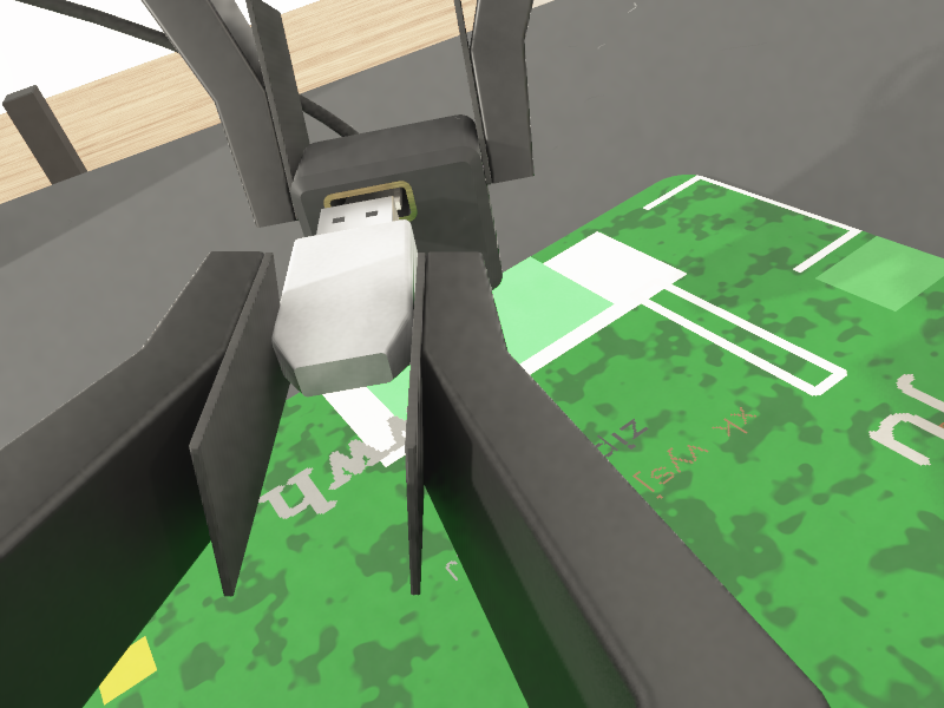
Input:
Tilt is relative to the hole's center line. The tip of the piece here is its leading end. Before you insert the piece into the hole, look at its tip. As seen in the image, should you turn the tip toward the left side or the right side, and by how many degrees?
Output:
The right side, 2 degrees
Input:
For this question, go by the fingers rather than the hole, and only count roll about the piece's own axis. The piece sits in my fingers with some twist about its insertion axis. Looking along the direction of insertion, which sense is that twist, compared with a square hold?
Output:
Counterclockwise
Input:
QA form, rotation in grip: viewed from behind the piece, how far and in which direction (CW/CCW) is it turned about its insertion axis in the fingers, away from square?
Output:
10° CCW
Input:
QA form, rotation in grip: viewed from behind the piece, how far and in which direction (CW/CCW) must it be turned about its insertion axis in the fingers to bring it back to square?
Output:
10° CW
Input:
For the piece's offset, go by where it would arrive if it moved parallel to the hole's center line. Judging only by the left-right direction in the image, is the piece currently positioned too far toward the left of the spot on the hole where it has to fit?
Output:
Yes
